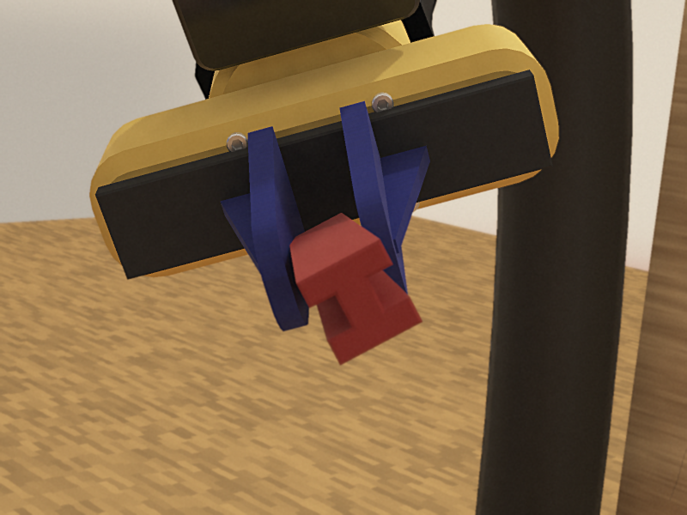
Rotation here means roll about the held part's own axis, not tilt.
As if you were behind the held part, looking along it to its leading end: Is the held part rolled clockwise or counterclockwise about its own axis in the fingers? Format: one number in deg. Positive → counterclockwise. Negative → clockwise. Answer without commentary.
-13
